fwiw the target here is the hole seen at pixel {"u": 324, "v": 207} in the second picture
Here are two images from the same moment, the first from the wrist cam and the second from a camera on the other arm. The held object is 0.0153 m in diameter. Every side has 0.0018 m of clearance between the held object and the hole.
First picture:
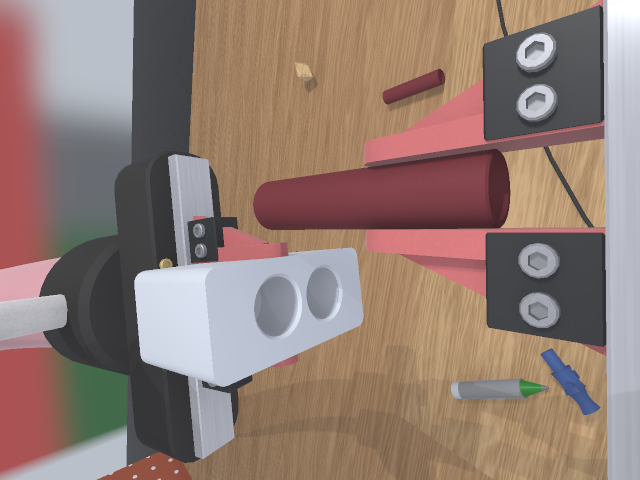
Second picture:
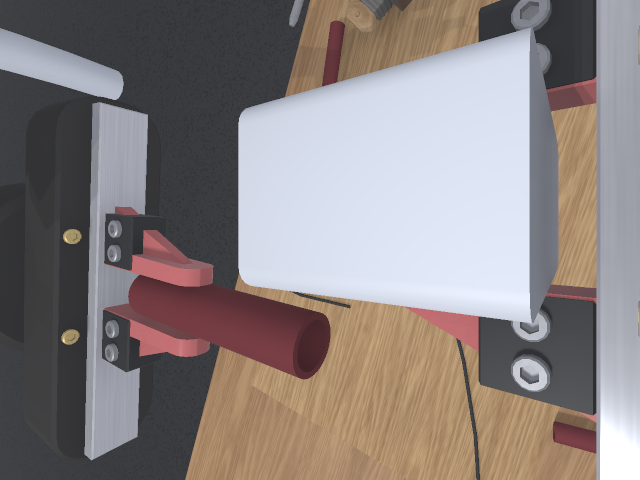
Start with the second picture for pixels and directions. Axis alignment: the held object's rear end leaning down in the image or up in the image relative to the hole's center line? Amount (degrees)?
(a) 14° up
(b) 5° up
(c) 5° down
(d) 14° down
b
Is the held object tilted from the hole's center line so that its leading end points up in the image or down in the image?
Down
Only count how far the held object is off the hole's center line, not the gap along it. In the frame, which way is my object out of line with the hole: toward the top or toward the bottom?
bottom
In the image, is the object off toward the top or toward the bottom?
Bottom
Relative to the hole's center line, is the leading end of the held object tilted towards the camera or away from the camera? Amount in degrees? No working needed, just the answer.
3° away
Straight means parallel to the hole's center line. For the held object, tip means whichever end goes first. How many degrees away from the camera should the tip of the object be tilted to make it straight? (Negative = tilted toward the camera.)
-3°
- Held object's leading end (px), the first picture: [272, 205]
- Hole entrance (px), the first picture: [279, 306]
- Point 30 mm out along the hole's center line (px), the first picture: [357, 310]
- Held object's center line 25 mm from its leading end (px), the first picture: [333, 201]
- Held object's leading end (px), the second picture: [313, 345]
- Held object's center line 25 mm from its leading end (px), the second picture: [237, 320]
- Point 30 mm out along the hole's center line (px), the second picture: [236, 211]
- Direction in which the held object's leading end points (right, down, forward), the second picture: [0.83, 0.09, -0.55]
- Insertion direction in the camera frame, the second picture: [0.81, 0.00, -0.58]
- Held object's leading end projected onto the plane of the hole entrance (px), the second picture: [321, 347]
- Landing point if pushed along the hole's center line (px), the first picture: [267, 206]
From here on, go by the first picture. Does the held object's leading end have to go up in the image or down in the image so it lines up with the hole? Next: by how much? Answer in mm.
32.0 mm down
